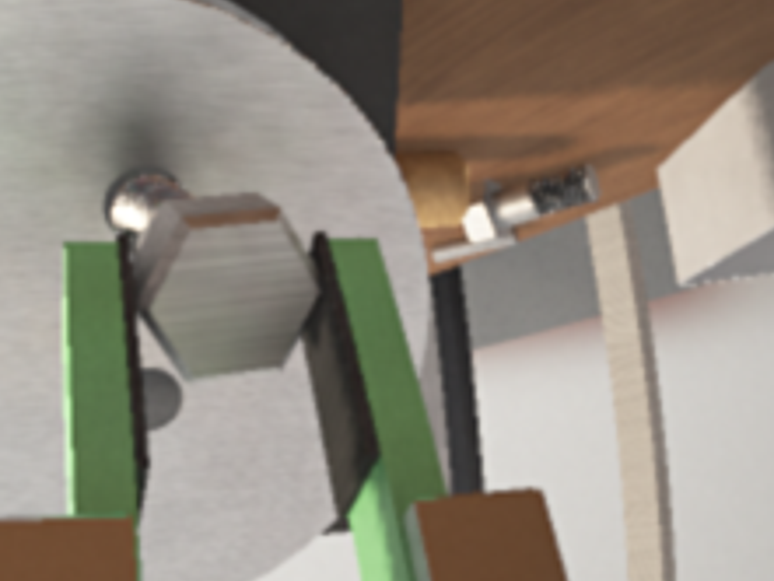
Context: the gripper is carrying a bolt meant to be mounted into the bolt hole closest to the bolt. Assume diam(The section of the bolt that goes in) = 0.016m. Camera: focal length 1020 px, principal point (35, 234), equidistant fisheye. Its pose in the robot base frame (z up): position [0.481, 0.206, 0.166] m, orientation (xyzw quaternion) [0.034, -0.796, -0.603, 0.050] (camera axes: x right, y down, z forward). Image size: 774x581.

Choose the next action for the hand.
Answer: Swing the bolt's back end 8.1 degrees left and 6.5 degrees farther from the camera, pivoting on its tip. Shift the bolt 1 mm left and 1 mm farther from the camera. Then push it straight in.

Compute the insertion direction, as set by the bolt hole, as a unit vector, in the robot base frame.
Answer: [-0.11, 0.78, -0.61]

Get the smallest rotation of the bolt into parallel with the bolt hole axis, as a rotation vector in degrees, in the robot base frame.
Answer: [-9, 3, 5]

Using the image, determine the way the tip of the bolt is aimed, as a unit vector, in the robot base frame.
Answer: [-0.02, 0.87, -0.49]

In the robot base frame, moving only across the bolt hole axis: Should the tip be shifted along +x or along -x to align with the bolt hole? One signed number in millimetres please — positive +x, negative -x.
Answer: 0
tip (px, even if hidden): (149, 213)
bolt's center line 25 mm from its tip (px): (181, 244)
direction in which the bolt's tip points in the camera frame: [-0.10, -0.23, 0.97]
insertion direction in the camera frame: [0.00, -0.38, 0.93]
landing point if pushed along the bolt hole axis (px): (145, 199)
